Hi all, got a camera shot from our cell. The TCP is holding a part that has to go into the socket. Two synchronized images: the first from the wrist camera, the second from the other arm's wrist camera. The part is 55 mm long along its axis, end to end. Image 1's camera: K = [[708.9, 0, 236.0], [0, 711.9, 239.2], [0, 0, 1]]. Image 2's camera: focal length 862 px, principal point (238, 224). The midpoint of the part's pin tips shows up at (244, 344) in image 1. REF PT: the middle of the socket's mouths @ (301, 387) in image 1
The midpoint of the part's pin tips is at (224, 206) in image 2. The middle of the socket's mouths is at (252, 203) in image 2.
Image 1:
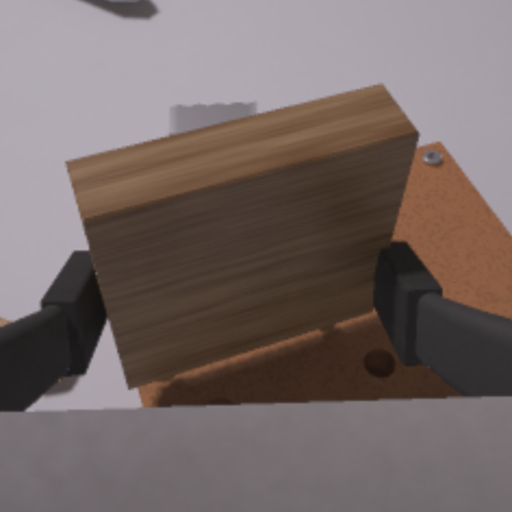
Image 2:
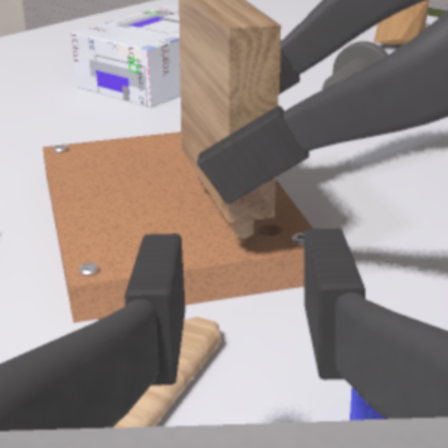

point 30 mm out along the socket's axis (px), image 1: (310, 300)
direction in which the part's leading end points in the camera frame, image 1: [0.01, 0.62, 0.78]
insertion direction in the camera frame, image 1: [0.02, 0.64, 0.77]
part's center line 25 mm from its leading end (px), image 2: (224, 117)
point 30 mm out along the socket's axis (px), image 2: (251, 102)
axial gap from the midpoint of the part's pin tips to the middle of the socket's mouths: 4.6 mm
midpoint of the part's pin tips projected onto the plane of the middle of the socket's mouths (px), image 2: (224, 221)
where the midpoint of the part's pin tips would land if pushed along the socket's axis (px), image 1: (244, 356)
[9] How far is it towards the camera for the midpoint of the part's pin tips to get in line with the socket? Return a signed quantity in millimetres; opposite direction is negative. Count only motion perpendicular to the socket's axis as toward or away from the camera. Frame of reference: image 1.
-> +6.4
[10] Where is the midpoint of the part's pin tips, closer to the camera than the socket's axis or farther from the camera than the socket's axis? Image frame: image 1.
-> farther
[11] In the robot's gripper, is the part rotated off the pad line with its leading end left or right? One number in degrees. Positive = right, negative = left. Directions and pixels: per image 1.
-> -1
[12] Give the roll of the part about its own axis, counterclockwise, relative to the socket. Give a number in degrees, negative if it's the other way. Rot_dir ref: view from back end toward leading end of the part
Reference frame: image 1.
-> +1
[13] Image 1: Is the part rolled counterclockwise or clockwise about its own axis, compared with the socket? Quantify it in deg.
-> 1° counterclockwise
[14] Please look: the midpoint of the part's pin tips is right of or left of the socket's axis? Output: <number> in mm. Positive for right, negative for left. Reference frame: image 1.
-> -11.7
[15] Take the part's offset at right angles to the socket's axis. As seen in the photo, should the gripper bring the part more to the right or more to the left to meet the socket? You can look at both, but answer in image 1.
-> It should bring it more to the right.
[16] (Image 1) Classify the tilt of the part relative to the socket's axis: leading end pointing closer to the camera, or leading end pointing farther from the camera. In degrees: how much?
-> 1° farther
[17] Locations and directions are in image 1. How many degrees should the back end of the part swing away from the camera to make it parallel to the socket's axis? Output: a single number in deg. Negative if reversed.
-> +1
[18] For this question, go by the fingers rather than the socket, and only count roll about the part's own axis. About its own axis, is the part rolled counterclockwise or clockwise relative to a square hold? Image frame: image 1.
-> counterclockwise
